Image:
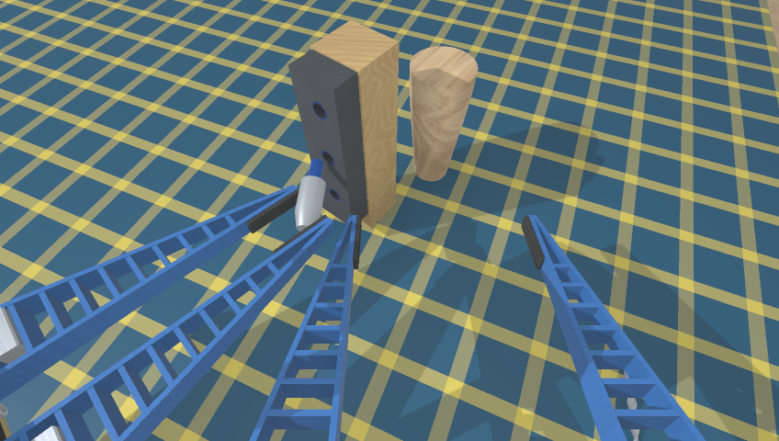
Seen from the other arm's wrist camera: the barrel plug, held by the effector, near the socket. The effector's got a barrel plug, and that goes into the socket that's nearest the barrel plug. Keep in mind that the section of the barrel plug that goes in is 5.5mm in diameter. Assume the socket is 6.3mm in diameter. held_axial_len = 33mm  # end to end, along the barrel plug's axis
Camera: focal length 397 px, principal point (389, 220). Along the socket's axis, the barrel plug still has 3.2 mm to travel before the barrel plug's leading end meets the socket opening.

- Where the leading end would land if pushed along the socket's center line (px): (322, 156)
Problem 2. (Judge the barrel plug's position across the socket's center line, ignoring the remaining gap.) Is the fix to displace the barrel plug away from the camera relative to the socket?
No
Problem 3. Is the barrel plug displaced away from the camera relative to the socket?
Yes
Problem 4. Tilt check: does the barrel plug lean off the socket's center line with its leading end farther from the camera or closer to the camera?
Farther
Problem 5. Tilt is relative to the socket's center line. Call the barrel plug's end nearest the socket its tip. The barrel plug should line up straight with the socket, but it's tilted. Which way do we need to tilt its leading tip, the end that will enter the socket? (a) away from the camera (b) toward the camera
b
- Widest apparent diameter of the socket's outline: 15 px
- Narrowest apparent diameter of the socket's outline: 6 px
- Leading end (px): (317, 160)
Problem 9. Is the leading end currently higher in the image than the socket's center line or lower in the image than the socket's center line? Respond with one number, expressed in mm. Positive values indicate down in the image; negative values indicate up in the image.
-1.9
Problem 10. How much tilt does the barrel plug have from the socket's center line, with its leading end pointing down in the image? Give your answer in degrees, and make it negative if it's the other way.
-31
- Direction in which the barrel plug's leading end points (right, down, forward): [0.07, -0.89, 0.46]
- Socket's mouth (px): (328, 157)
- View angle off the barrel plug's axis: 56°
